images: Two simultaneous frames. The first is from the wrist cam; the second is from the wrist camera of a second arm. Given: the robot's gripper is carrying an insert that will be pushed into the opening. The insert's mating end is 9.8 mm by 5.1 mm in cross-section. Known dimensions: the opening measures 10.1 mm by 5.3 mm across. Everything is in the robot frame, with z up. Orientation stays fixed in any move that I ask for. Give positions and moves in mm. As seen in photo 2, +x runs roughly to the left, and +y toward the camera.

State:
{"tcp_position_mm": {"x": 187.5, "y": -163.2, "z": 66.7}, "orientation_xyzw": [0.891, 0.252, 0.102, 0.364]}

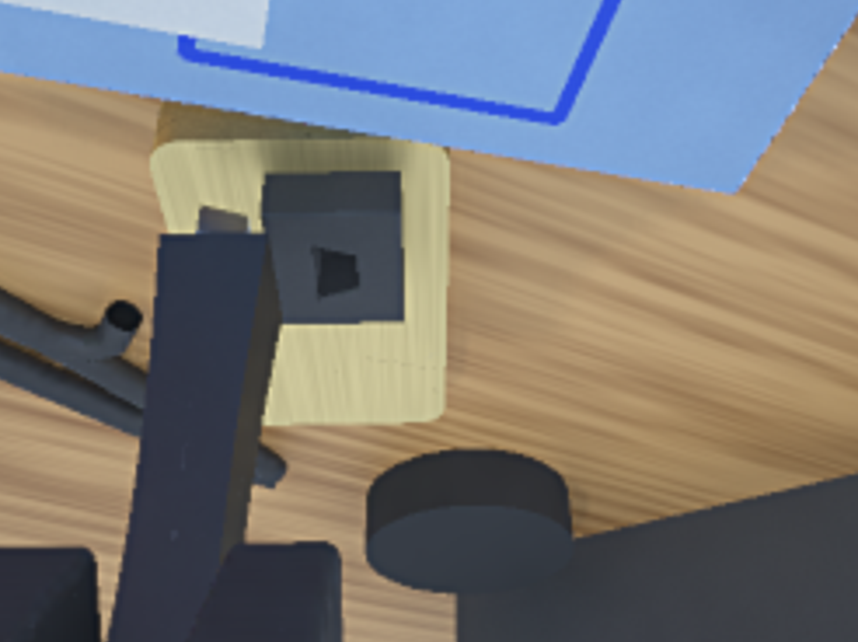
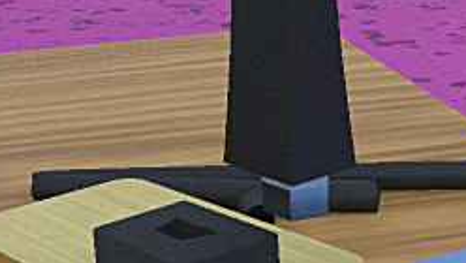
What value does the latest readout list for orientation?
[0.891, 0.252, 0.102, 0.364]

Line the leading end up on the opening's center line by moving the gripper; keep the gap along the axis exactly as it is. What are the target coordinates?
{"x": 202.4, "y": -165.4, "z": 66.7}
